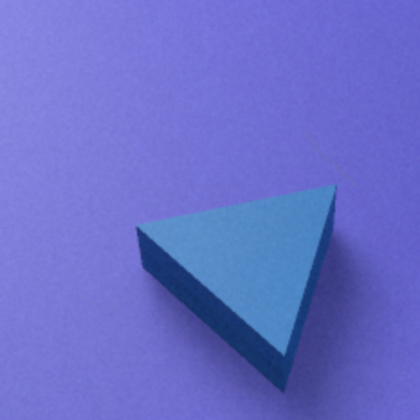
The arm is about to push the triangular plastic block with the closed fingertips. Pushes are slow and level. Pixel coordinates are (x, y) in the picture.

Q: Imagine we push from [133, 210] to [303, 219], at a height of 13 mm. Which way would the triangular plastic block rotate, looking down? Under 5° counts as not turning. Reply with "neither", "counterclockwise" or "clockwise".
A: clockwise
